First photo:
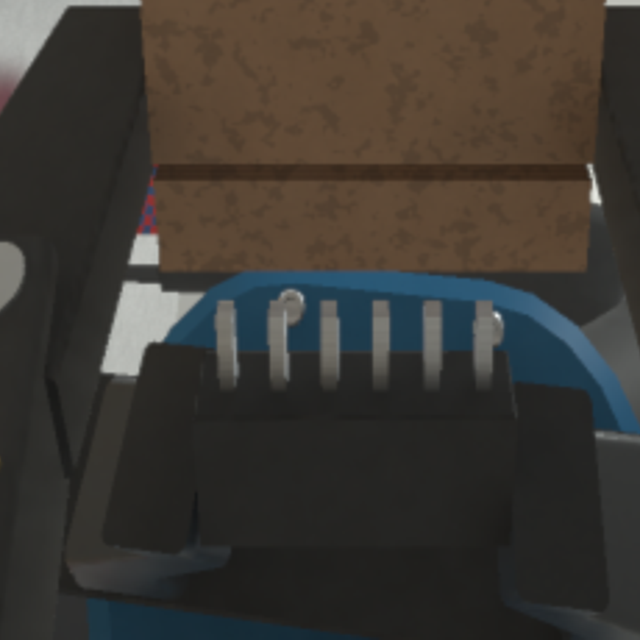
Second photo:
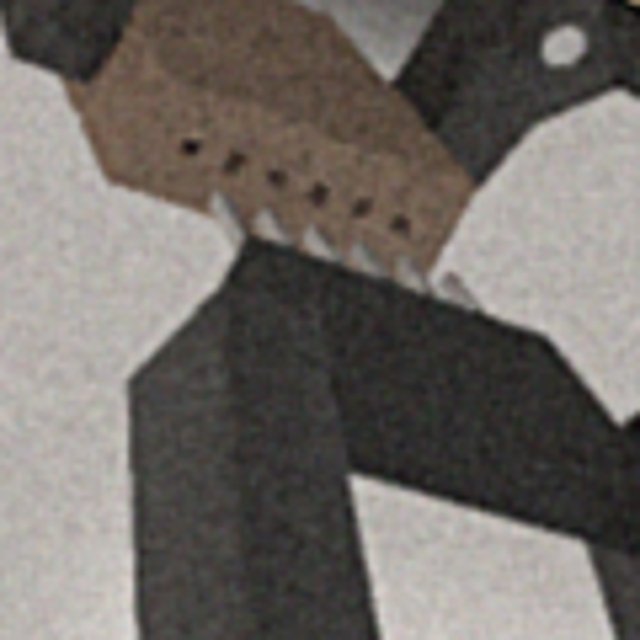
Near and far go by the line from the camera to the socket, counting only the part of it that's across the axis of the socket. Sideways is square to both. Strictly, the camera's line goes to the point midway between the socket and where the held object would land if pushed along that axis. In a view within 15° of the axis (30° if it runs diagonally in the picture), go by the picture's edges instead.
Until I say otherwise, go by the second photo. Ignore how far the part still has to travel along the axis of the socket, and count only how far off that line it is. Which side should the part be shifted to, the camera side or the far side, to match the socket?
The far side, 2.1 mm.
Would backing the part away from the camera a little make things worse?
No
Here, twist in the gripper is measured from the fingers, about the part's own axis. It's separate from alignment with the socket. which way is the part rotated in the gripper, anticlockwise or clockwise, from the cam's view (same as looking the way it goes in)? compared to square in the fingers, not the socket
clockwise
